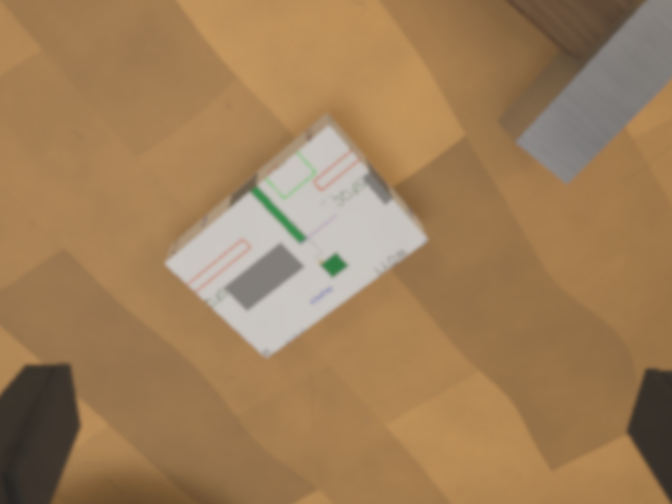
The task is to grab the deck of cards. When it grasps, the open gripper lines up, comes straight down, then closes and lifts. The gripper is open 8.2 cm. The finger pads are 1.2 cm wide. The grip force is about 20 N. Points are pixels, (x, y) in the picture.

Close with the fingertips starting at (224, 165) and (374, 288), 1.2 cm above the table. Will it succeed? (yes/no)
yes
